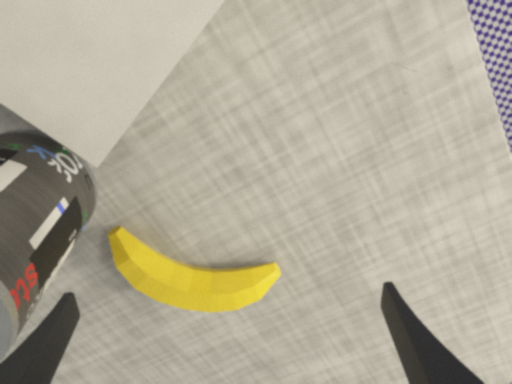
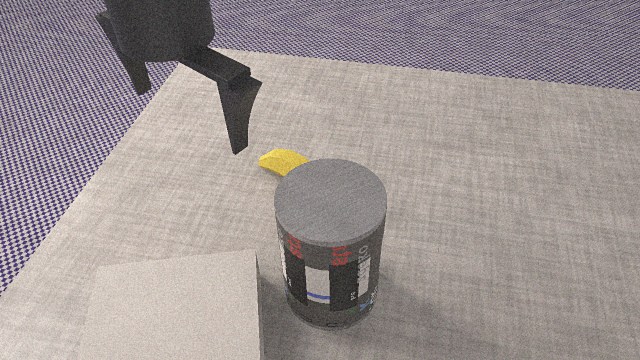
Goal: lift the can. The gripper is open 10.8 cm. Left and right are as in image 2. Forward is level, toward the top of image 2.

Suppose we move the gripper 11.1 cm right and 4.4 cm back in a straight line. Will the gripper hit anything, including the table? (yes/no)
no
